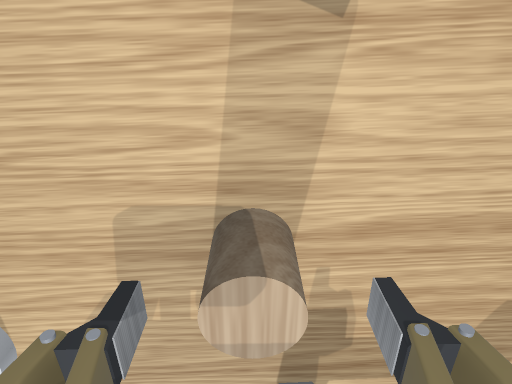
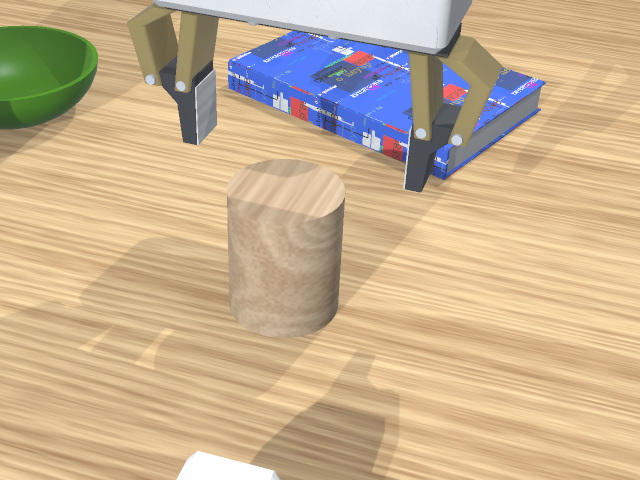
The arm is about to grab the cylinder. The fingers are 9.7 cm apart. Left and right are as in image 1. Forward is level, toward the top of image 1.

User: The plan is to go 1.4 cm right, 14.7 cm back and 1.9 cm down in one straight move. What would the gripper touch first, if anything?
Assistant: Nothing
